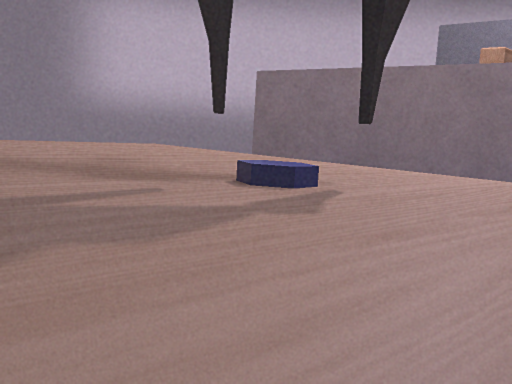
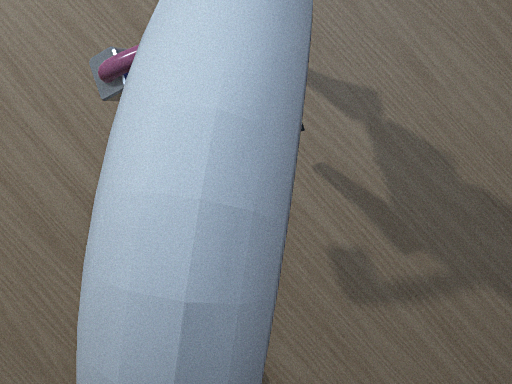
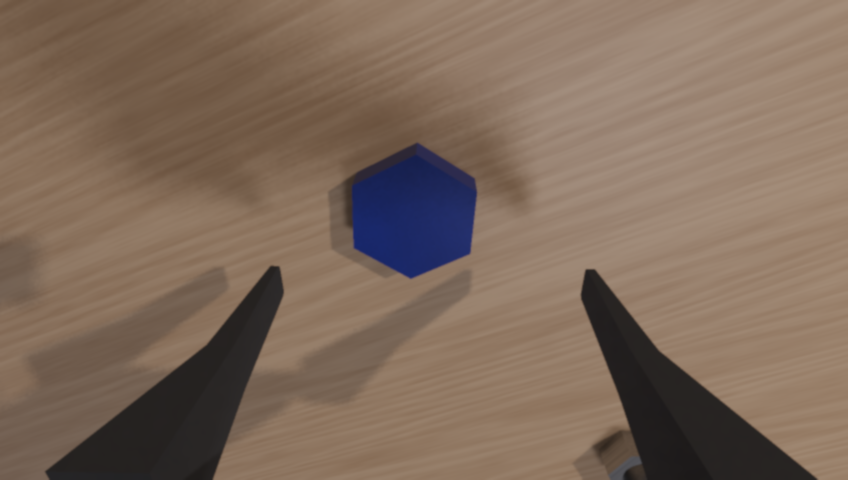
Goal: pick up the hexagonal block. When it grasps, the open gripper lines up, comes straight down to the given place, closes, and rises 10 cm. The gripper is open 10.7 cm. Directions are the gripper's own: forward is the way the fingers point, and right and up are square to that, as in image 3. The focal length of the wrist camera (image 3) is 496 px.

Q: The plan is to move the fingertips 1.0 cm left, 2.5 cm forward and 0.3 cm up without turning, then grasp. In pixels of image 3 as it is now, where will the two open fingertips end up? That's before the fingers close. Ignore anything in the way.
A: (271, 236) and (541, 238)

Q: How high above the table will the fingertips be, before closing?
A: 1.9 cm

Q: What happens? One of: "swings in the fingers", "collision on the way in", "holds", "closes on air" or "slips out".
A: closes on air

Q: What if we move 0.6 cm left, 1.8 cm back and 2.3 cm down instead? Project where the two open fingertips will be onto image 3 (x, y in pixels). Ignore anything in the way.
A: (260, 362) and (568, 367)

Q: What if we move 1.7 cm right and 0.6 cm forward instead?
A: (331, 270) and (625, 273)

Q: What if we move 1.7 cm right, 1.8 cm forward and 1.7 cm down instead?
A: (340, 290) and (606, 293)

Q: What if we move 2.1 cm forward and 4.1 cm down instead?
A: (308, 330) and (555, 333)
